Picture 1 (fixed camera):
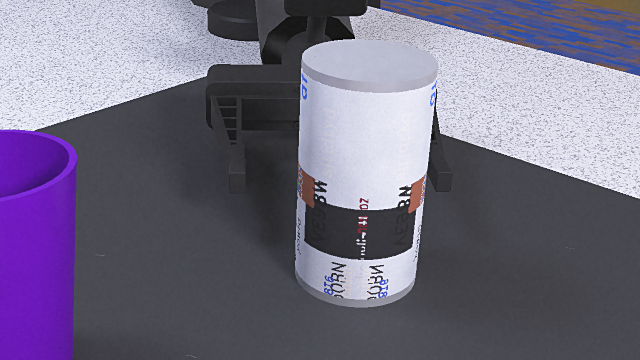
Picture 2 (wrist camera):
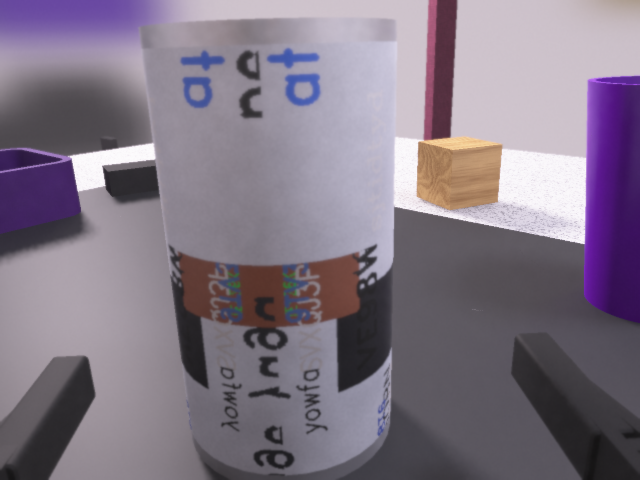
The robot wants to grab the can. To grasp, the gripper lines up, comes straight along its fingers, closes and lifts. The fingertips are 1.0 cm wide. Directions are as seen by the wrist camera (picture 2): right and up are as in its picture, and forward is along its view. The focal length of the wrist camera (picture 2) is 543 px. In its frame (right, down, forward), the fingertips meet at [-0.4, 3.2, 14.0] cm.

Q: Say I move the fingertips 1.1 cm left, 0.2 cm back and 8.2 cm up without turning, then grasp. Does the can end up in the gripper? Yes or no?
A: Yes

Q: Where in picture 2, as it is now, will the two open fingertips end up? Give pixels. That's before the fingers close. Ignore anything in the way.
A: [43, 52] and [471, 39]

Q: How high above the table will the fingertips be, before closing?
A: 11.7 cm

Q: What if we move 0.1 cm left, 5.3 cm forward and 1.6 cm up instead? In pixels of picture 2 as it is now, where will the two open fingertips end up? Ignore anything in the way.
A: [152, 292] and [456, 278]

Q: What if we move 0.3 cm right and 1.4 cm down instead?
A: [104, 433] and [523, 410]
